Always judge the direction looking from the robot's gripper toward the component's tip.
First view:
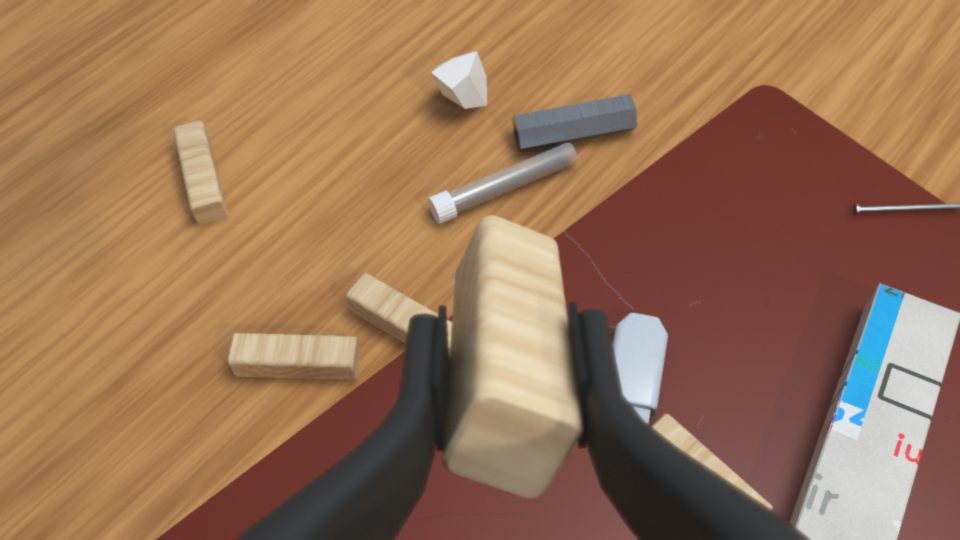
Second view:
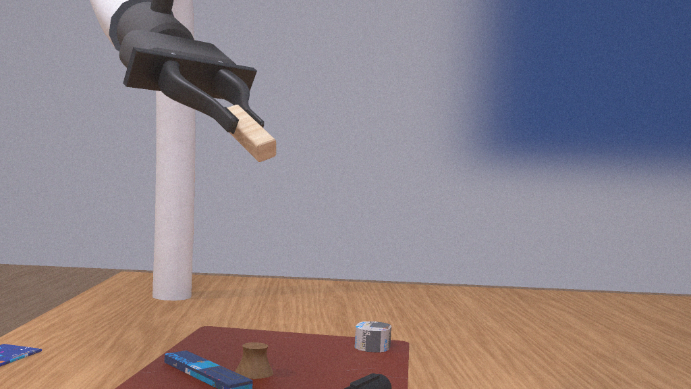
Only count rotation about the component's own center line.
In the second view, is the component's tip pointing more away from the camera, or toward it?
toward

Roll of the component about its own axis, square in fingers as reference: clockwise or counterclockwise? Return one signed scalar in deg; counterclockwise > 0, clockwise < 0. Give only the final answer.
-25
